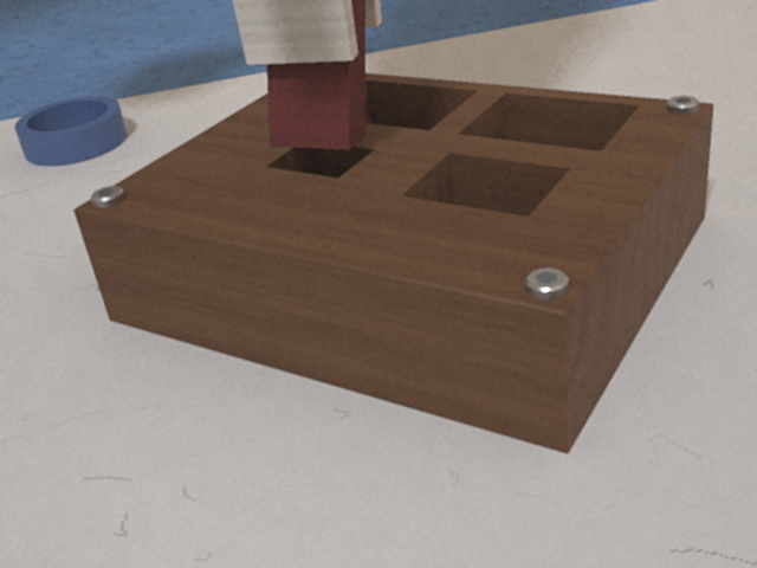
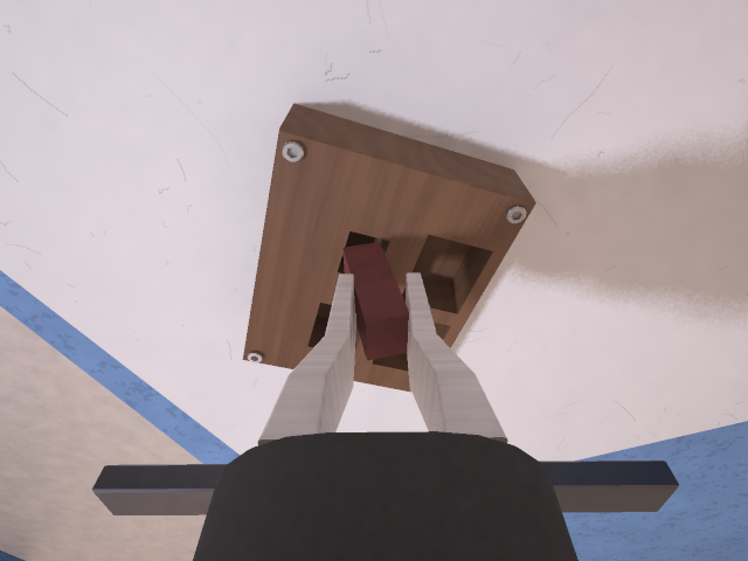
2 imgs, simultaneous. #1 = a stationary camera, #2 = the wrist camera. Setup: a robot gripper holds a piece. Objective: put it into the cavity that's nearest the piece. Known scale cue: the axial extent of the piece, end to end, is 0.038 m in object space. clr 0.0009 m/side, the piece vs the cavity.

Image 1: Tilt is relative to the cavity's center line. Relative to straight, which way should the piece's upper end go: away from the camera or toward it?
Its upper end should go toward the camera.

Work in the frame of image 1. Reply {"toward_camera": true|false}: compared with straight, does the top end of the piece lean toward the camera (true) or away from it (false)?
{"toward_camera": false}

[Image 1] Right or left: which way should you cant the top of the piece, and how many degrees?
Left, 8 degrees

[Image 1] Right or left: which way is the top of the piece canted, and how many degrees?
Right, 8 degrees
